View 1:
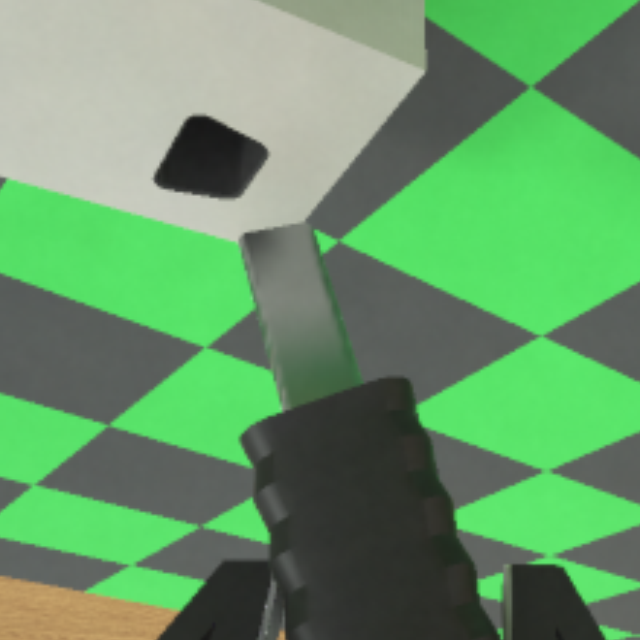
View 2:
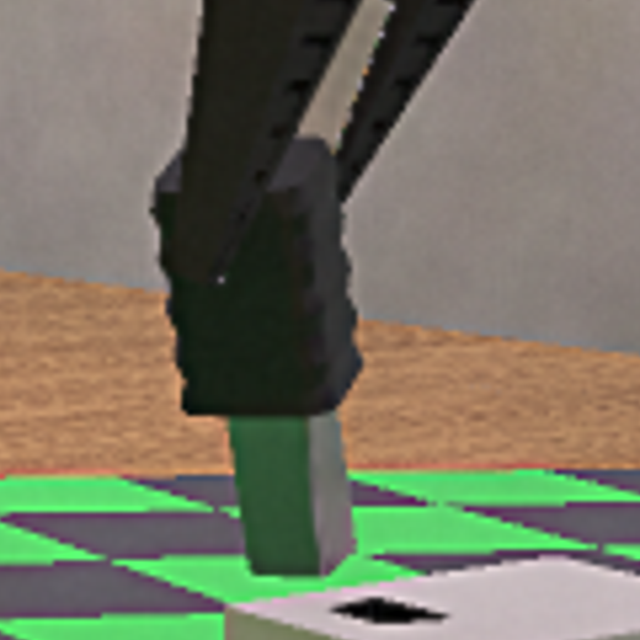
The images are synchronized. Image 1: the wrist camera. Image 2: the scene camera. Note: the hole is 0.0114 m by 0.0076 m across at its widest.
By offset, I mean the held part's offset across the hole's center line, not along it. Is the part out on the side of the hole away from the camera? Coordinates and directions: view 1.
Yes

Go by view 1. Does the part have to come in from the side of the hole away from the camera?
Yes

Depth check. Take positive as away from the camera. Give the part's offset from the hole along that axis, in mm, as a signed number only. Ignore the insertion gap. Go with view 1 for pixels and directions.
+5.4

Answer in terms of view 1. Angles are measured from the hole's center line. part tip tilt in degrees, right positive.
-17

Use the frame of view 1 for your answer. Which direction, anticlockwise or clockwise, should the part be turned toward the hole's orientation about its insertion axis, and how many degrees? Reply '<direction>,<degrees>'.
clockwise,35

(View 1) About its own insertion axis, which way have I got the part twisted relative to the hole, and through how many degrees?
Counterclockwise, through 35 degrees.

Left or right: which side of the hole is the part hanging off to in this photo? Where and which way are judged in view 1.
right
